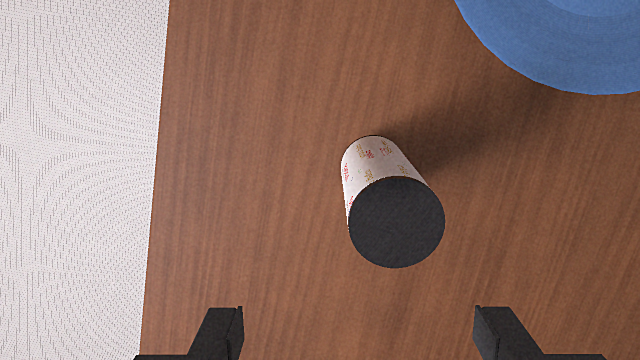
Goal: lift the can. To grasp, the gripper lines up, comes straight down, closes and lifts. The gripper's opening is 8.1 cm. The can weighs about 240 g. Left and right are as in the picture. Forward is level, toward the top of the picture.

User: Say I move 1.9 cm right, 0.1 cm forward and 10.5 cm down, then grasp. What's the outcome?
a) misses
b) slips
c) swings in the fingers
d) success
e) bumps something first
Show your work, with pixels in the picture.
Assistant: Open fingertips: (309, 215) and (448, 214)
Their height above the table: 11.7 cm
Way in: clear.
The fingers overlap it by 1.7 cm from their tips.
Width at the pads: 5.3 cm
Once gripped, the pads press on it head-on.
Weight: about 240 g
Center of mass: (381, 188), 0.1 cm horizontally from the middle of where it's gripped
The pads can hold that.
Answer: d

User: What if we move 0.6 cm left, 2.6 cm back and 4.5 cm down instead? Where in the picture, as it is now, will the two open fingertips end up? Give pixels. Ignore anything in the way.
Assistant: (250, 313) and (422, 313)

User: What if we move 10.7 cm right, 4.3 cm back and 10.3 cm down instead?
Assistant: (454, 285) and (588, 285)

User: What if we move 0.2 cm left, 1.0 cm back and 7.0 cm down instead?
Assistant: (266, 259) and (423, 258)

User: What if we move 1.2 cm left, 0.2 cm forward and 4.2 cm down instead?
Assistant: (233, 261) and (414, 260)

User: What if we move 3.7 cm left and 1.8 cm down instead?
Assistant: (159, 293) and (363, 293)

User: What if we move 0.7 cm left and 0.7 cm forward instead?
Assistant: (222, 304) and (454, 303)

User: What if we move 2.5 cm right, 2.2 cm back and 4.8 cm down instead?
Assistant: (317, 302) and (489, 301)
